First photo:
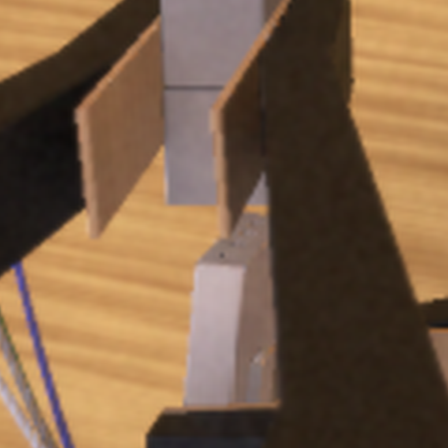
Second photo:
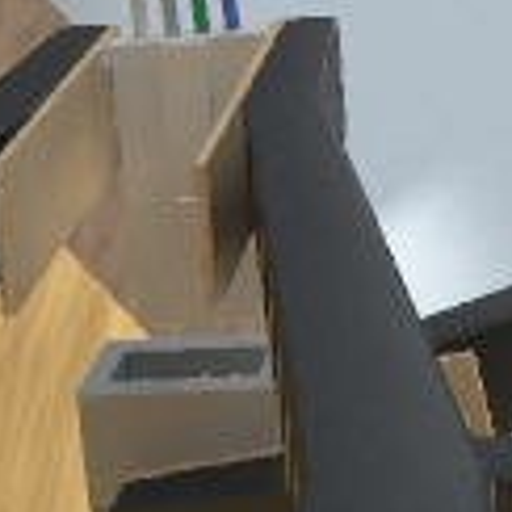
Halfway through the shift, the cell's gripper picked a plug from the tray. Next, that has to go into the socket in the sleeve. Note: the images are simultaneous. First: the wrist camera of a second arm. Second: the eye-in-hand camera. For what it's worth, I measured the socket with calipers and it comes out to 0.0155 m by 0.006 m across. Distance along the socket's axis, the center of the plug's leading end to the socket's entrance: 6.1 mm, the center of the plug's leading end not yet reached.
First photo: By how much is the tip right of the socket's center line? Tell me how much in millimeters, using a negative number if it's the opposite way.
0.1
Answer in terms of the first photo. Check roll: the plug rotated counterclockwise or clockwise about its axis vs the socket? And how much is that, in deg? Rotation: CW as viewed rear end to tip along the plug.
5° counterclockwise
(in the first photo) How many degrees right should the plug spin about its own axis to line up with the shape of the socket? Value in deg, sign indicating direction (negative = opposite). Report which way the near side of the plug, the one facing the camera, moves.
5
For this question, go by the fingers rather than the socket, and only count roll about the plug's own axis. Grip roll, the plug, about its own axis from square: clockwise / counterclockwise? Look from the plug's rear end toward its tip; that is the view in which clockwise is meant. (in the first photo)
Counterclockwise
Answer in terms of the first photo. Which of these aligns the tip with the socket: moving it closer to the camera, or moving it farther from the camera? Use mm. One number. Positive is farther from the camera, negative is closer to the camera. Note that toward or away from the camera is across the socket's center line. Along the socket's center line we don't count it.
3.7
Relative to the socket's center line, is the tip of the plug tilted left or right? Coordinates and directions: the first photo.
Right
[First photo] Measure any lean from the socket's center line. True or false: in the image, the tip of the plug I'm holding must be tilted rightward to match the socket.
False
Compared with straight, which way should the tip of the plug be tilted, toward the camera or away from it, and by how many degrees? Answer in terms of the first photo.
Away from the camera, 4°
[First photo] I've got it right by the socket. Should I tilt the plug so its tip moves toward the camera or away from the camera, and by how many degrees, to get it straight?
Tip away from the camera, 4°
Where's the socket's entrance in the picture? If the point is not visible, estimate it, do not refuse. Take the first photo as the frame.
[241, 175]
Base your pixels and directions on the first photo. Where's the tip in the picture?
[243, 238]
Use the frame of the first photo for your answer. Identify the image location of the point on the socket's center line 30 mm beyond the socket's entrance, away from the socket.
[247, 425]
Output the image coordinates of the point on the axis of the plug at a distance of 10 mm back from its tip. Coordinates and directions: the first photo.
[236, 321]
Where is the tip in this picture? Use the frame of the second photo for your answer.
[216, 312]
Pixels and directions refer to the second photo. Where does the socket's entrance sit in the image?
[189, 363]
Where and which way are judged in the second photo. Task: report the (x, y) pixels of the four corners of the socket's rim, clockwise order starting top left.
[124, 351], [269, 345], [258, 375], [107, 381]
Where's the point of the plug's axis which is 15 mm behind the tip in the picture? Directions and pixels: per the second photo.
[201, 169]
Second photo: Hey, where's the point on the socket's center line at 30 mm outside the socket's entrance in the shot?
[162, 89]
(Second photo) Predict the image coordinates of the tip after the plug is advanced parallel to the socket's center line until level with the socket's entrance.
[221, 367]
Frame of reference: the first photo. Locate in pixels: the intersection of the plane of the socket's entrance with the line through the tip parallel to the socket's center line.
[242, 185]
